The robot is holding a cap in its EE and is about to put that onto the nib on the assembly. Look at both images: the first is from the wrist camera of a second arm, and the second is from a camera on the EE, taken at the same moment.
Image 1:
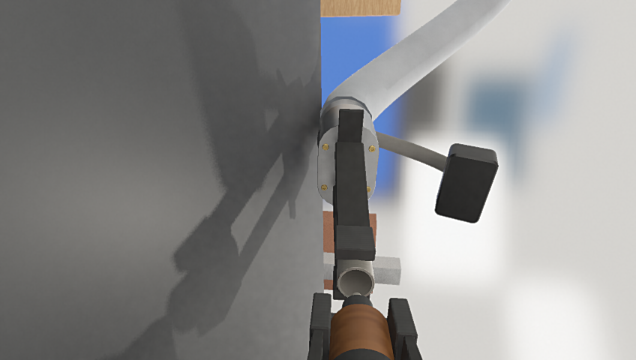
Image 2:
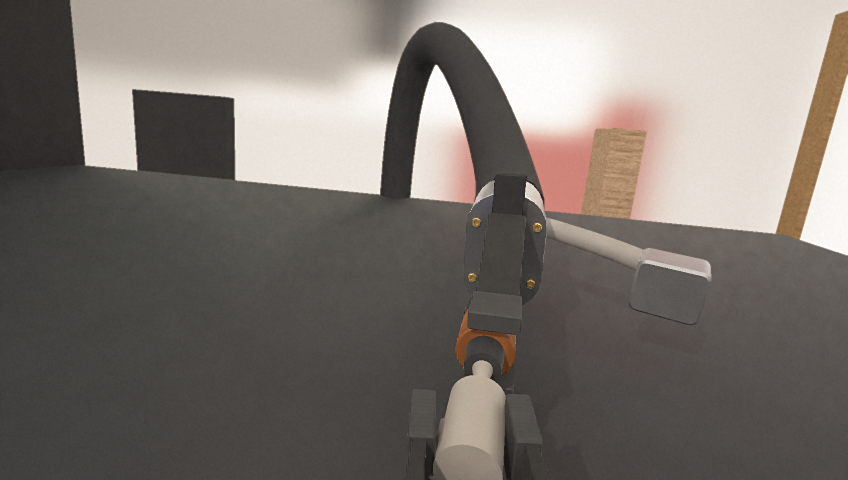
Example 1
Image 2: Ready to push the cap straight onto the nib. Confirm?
Yes. It's lined up and straight, so slide it straight on.
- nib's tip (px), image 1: [356, 296]
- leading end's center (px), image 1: [355, 283]
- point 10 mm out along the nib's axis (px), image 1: [355, 281]
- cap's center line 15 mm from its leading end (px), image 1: [354, 264]
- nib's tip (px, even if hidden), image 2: [480, 381]
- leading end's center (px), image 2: [478, 399]
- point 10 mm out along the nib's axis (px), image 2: [477, 402]
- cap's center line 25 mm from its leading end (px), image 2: [468, 464]
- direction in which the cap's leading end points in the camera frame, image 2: [0.21, -0.28, 0.94]
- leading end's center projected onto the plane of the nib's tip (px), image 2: [480, 381]
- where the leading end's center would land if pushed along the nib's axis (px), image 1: [356, 296]
